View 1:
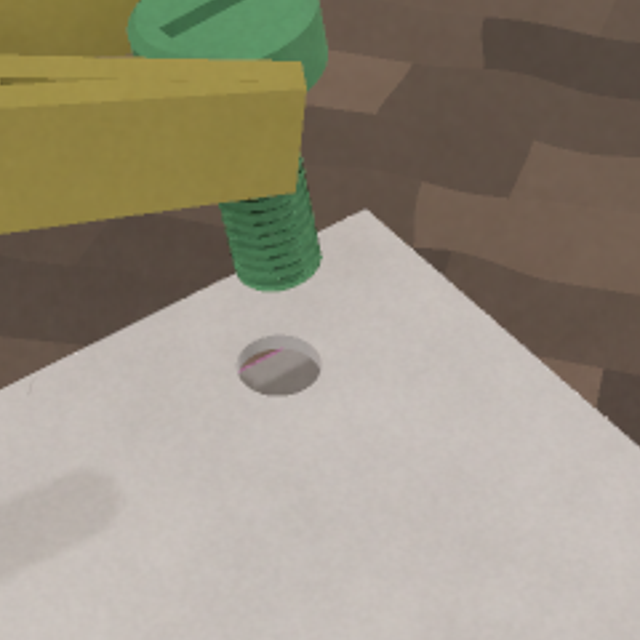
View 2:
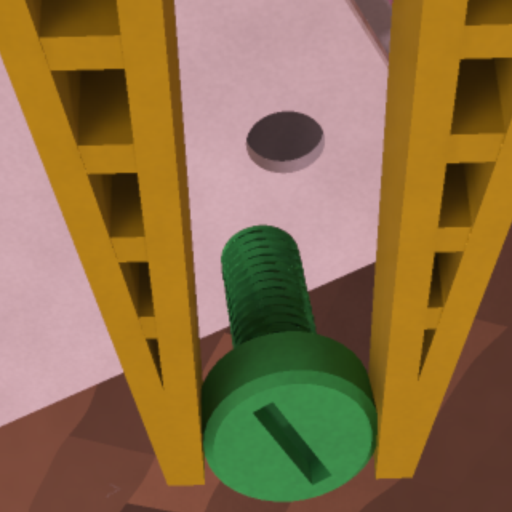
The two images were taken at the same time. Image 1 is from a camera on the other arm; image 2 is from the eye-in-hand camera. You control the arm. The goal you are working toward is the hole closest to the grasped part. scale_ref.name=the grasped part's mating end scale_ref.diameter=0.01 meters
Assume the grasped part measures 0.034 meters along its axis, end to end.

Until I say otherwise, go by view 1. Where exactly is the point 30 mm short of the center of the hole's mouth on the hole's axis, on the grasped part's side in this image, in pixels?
(272, 172)

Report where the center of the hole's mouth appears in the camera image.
(279, 365)

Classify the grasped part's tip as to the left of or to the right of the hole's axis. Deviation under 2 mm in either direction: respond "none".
none

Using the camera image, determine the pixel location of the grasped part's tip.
(278, 264)

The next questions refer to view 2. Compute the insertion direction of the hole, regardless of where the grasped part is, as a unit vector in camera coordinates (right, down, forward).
[-0.07, -0.79, 0.61]

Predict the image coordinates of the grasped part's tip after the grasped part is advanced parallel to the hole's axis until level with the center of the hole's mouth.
(250, 144)

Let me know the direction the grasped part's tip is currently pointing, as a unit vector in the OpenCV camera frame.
[-0.12, -0.69, 0.71]

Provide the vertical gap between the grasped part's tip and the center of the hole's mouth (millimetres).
20.7 mm

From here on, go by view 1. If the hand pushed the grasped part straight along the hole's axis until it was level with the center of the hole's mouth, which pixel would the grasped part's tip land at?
(282, 392)

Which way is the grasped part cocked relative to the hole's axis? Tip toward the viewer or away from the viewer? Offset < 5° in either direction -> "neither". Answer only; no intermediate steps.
neither

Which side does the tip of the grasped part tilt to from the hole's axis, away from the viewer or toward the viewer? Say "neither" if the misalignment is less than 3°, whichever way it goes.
neither

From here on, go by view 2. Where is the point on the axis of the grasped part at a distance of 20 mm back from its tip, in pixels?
(278, 361)

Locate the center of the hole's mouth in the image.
(285, 142)

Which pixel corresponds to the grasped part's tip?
(259, 256)

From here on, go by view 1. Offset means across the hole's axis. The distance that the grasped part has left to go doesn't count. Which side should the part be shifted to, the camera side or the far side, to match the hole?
The far side, 4.6 mm.

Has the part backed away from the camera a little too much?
No

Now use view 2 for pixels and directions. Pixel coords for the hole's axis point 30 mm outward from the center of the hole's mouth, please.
(303, 310)

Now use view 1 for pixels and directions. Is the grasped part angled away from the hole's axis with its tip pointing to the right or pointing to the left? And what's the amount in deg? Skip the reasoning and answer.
Right, 8°

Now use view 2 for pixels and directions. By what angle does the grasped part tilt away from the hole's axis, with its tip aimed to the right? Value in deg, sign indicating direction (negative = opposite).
-3

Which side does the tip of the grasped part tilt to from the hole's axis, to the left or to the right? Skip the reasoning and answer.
Left
